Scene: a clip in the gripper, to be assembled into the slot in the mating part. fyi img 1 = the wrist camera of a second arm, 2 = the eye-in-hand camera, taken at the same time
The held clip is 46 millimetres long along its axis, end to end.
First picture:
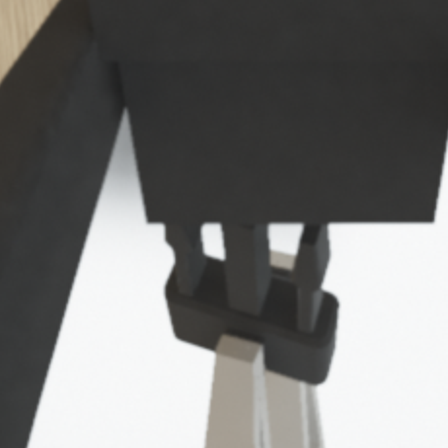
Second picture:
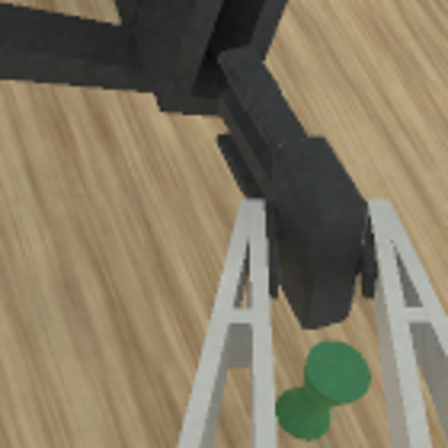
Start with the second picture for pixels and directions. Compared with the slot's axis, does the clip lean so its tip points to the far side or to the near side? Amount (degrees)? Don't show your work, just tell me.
Near side, 4°

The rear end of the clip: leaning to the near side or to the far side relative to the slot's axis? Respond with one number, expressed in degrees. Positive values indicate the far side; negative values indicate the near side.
4

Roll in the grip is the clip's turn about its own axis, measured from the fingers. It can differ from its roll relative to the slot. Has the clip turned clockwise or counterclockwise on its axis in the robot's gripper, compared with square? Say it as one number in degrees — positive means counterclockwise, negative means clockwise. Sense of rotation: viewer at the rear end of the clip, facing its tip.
-1

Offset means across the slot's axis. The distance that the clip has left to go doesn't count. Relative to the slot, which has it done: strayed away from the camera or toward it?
away

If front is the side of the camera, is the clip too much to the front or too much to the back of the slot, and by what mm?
Too much to the back, 5.9 mm.

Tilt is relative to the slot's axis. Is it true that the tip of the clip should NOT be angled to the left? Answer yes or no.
yes

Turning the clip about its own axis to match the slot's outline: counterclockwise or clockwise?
Clockwise

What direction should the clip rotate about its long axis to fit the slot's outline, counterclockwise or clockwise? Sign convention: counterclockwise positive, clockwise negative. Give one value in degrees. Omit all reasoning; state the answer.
-17
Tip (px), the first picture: (244, 202)
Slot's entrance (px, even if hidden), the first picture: (290, 170)
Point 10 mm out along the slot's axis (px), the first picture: (290, 216)
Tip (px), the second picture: (233, 96)
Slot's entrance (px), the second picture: (228, 42)
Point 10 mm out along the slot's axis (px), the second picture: (242, 73)
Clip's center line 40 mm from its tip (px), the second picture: (319, 245)
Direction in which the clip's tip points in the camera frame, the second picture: [-0.34, -0.68, 0.65]
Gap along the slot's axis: 8.2 mm
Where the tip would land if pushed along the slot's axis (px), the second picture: (223, 70)
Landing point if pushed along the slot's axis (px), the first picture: (242, 165)
